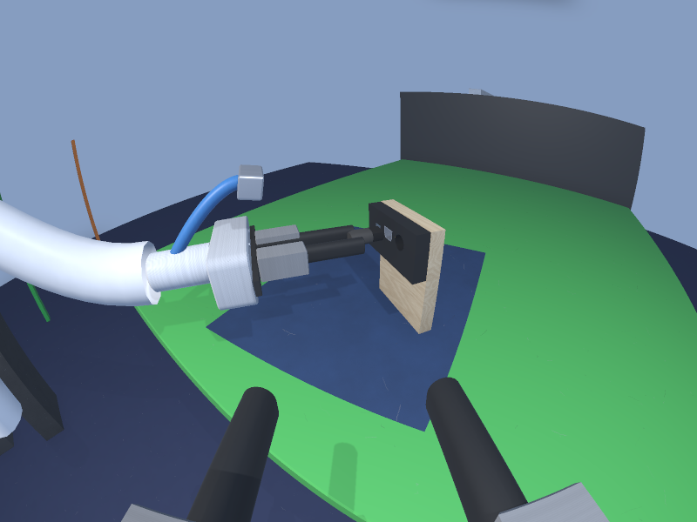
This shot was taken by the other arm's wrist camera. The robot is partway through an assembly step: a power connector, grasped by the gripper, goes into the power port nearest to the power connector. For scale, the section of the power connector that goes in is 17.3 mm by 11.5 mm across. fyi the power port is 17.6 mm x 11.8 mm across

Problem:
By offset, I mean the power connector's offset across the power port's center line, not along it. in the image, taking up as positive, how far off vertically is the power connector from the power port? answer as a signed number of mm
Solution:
+2.1 mm
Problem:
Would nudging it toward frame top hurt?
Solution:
Yes
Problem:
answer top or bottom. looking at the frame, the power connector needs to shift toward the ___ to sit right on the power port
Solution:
bottom
